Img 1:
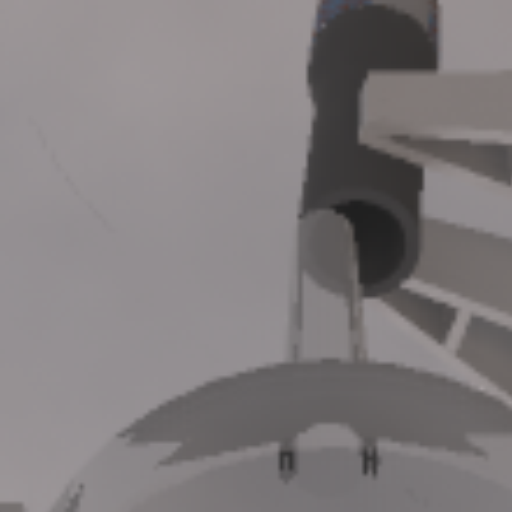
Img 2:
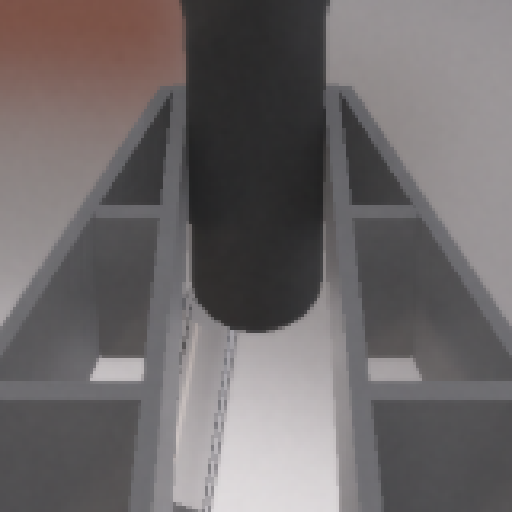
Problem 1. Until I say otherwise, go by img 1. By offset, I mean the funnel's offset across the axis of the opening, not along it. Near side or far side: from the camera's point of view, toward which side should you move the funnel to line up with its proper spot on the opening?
Far side

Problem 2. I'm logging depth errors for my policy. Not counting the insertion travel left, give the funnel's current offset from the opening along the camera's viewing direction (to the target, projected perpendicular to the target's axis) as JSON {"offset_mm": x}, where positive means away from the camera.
{"offset_mm": -6.1}

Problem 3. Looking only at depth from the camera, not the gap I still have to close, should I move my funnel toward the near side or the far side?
Toward the far side.

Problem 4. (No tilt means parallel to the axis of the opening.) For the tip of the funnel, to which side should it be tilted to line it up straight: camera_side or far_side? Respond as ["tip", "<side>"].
["tip", "camera_side"]

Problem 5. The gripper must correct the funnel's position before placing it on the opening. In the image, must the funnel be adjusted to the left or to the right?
To the right

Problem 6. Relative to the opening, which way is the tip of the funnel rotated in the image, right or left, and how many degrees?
Left, 3 degrees

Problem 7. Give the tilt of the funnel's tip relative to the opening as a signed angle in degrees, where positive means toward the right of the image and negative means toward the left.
-3°

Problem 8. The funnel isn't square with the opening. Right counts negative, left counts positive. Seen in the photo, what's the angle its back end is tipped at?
-3°
